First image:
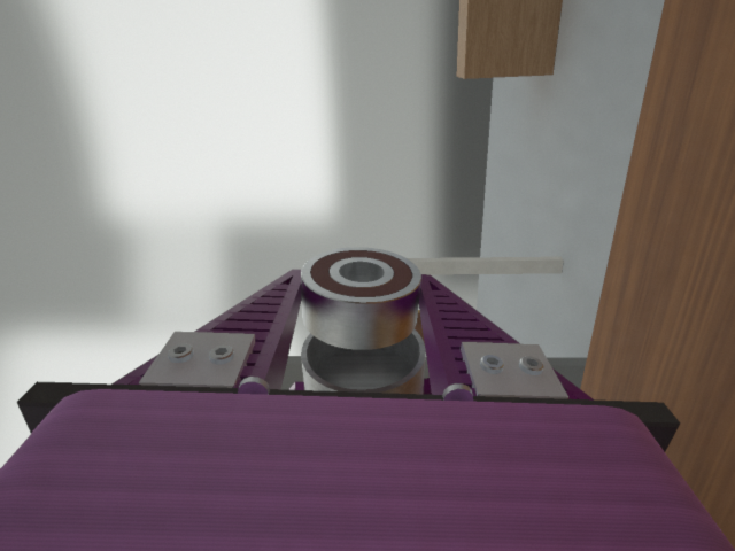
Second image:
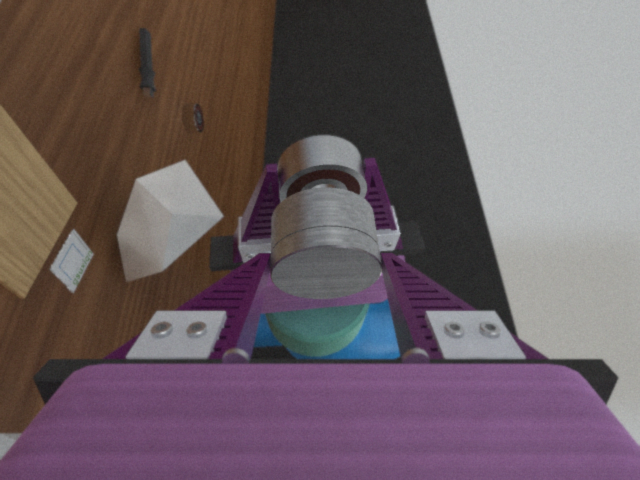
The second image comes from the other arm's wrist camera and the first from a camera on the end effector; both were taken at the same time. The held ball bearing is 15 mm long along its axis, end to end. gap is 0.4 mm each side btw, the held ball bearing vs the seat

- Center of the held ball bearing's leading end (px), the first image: [359, 314]
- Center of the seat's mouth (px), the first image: [363, 348]
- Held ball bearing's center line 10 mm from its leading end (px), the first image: [361, 286]
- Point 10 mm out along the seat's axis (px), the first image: [362, 323]
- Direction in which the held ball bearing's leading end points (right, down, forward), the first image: [-0.05, 0.88, 0.47]
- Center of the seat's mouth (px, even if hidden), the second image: [322, 221]
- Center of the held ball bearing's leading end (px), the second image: [323, 194]
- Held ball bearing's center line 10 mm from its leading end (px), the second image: [320, 175]
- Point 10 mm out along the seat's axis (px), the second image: [321, 201]
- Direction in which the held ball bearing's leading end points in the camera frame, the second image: [0.12, 0.85, -0.51]
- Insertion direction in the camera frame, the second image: [0.06, 0.84, -0.55]
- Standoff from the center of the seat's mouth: 11.8 mm
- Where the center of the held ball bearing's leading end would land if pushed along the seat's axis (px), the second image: [325, 218]
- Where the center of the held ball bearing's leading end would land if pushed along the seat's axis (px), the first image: [360, 344]
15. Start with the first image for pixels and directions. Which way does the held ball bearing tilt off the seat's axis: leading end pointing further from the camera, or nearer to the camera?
Nearer
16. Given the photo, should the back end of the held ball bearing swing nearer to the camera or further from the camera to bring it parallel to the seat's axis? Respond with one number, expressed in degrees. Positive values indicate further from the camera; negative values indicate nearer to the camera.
-2
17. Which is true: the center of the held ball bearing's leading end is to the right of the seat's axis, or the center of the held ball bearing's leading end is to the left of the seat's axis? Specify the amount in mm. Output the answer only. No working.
Left, 0.8 mm
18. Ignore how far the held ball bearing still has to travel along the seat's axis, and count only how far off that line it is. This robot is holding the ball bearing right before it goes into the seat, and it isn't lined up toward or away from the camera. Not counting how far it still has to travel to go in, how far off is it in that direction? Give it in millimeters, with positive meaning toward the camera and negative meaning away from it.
-2.1 mm
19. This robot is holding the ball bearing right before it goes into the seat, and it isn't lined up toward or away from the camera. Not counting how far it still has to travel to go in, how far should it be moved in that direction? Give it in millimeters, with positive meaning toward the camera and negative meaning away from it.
+2.1 mm
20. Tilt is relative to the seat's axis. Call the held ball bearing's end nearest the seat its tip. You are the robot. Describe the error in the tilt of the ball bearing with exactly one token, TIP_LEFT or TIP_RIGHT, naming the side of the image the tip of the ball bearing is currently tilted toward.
TIP_LEFT
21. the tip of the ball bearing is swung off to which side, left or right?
left
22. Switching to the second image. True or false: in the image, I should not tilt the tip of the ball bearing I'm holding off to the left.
False
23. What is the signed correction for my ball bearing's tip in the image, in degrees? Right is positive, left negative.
-3°
